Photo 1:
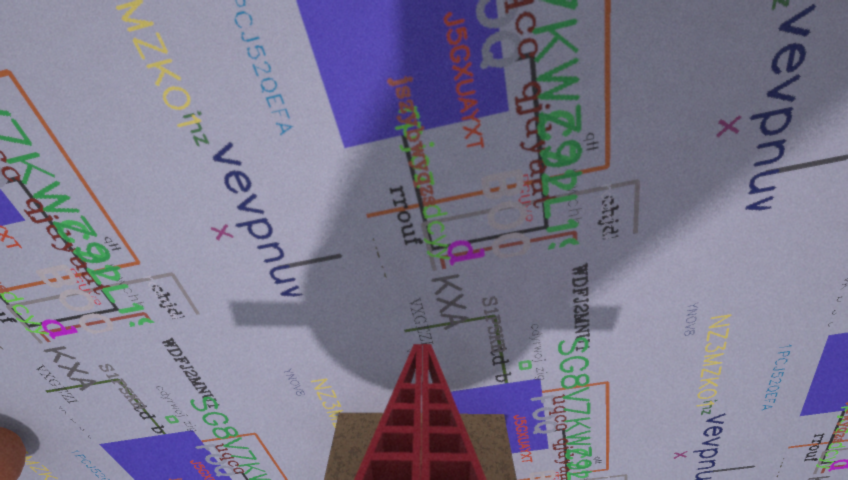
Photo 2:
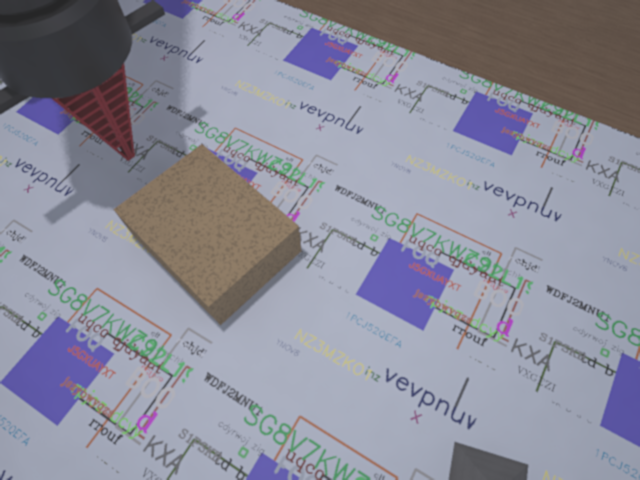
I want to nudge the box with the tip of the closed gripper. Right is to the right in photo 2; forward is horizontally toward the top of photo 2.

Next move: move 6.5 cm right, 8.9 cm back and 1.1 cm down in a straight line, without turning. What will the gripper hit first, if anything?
The box
